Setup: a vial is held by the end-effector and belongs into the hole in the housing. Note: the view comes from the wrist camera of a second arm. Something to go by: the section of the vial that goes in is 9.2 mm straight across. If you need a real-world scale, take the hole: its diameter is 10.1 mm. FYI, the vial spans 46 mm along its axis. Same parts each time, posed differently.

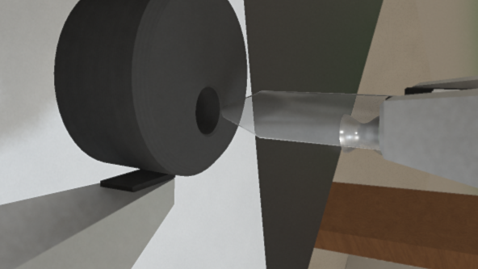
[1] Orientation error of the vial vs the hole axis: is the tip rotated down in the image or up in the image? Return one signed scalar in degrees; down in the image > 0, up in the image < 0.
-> 0

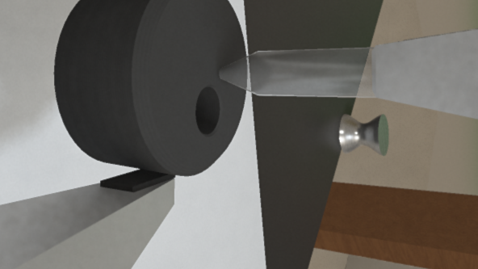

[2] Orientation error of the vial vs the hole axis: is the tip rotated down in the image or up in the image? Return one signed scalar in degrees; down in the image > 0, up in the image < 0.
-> +1

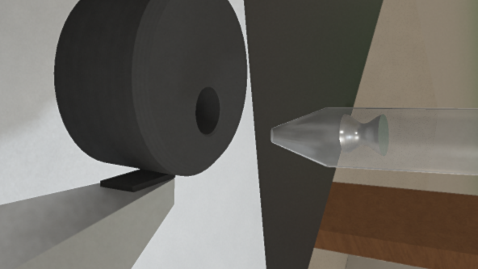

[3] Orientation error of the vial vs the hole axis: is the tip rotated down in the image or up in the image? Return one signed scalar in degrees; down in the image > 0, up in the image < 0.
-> +4

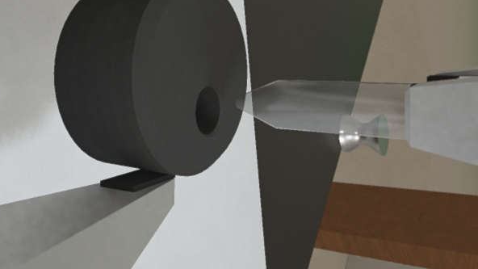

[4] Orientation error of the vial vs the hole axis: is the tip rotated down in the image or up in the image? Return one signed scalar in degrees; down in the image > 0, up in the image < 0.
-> 0

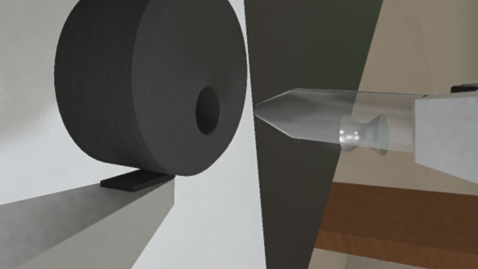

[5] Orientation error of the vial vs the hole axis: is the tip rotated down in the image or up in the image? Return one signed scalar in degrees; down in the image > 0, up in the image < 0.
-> -1

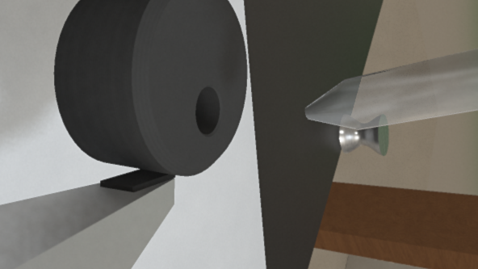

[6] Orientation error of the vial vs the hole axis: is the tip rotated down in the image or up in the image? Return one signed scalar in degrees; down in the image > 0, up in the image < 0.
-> +15

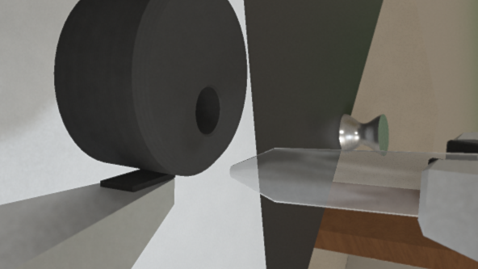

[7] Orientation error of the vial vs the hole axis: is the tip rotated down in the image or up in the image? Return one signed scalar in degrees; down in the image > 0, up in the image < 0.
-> +5
